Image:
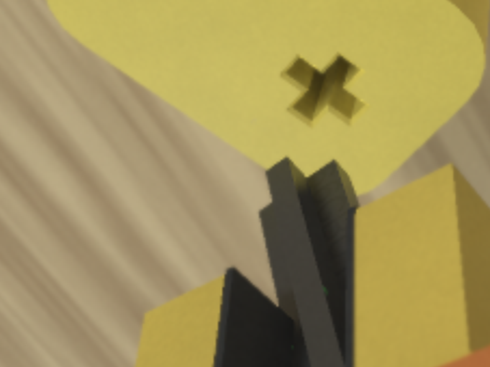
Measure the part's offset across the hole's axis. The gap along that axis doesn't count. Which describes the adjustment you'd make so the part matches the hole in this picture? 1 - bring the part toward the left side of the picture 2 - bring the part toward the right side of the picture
1
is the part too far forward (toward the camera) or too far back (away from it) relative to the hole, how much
too far forward, 3 mm
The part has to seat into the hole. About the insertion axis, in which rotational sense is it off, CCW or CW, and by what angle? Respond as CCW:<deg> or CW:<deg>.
CW:19
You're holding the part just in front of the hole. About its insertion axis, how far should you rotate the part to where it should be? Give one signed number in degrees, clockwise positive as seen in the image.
-19°
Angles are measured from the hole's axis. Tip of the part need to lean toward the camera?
Yes
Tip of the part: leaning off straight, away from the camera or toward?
Away
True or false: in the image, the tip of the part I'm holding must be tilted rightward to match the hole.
True
